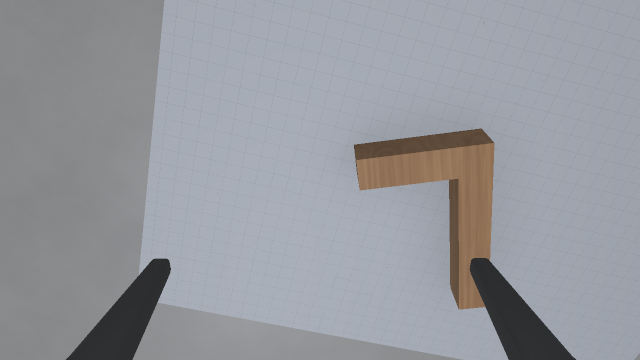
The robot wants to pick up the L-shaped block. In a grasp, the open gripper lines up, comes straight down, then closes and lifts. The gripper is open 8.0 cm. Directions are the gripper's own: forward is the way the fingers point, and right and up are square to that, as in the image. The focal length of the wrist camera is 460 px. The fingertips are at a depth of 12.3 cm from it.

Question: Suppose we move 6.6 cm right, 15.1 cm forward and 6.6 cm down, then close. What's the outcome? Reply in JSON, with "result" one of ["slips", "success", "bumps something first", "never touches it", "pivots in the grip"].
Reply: {"result": "success"}
